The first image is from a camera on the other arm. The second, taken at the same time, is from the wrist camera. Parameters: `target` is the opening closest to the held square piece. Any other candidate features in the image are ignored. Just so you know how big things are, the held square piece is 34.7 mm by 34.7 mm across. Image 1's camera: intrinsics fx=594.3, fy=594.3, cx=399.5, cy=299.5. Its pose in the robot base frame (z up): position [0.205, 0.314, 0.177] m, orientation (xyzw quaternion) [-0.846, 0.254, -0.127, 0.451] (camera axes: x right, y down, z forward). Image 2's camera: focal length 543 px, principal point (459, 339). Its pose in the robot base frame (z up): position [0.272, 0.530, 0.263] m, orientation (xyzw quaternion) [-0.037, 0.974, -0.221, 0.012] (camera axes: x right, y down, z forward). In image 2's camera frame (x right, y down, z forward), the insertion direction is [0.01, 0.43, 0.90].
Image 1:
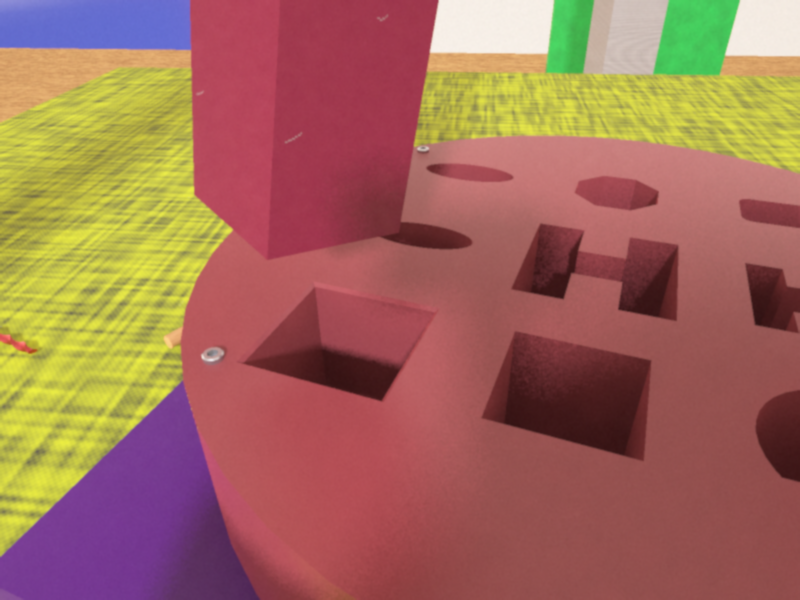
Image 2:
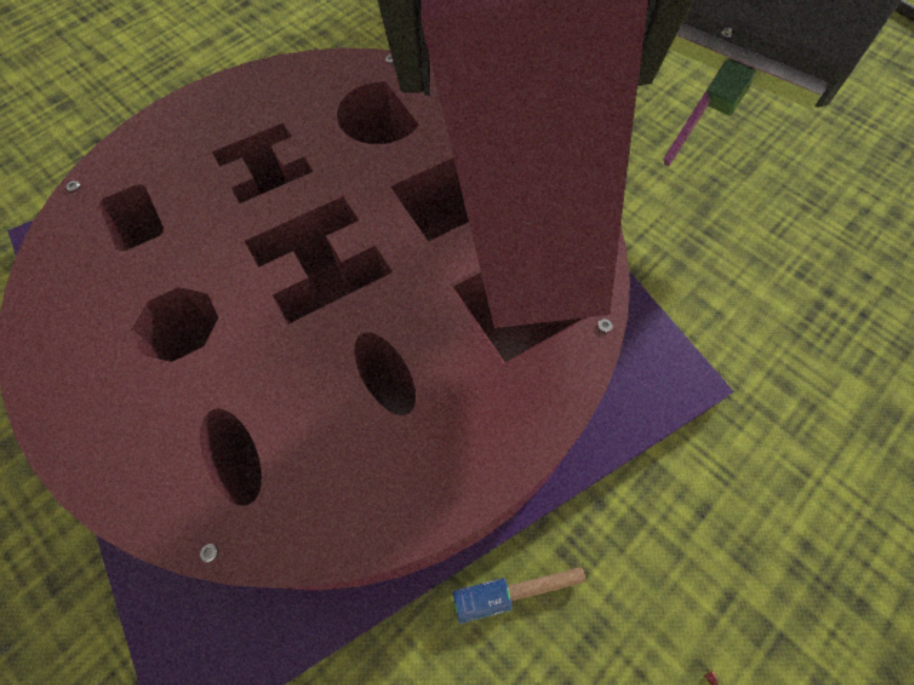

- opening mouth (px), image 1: (343, 333)
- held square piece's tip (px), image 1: (296, 213)
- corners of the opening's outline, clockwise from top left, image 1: (314, 283), (435, 309), (381, 398), (241, 360)
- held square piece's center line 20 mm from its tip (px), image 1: (302, 129)
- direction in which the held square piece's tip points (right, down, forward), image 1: [-0.16, 0.84, 0.51]
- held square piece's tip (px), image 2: (545, 275)
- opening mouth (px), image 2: (519, 299)
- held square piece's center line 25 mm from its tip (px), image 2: (541, 222)
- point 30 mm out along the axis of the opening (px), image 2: (528, 254)
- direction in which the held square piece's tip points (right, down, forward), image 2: [0.17, 0.48, 0.86]
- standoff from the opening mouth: 32 mm
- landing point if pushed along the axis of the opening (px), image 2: (533, 321)
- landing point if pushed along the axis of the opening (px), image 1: (310, 323)
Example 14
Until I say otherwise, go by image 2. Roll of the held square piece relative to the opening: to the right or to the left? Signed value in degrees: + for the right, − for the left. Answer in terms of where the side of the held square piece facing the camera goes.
-29
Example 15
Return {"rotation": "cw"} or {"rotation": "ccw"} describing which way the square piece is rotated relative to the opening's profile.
{"rotation": "cw"}
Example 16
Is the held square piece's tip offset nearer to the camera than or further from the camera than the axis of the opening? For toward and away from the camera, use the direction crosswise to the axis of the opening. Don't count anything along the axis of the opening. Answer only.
nearer
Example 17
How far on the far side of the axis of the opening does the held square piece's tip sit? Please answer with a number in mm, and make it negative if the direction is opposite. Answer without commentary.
-8
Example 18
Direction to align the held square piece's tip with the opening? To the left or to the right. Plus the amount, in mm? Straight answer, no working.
7 mm left
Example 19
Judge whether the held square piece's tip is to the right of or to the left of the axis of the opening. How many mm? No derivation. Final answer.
7 mm right
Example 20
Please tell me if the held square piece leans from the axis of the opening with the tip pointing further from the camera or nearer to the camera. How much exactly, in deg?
1 deg nearer
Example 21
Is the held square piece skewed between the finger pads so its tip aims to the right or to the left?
right
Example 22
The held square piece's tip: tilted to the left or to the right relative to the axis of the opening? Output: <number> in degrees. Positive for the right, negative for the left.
10
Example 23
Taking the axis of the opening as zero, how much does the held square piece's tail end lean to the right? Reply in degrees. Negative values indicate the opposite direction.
-10
